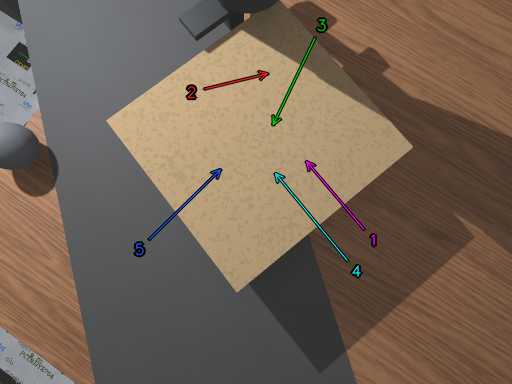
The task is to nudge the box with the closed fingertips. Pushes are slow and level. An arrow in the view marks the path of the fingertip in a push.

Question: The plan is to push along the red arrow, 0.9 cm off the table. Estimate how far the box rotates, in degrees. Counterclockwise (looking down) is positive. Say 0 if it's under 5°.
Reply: -14
